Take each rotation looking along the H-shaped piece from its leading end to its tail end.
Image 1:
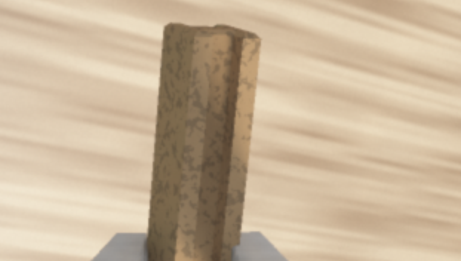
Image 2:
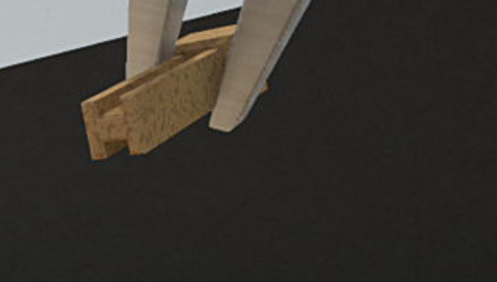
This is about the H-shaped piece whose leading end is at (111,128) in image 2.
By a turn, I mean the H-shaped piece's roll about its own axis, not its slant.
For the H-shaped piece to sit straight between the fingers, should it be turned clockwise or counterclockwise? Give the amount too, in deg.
25° clockwise

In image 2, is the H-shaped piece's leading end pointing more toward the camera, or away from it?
toward
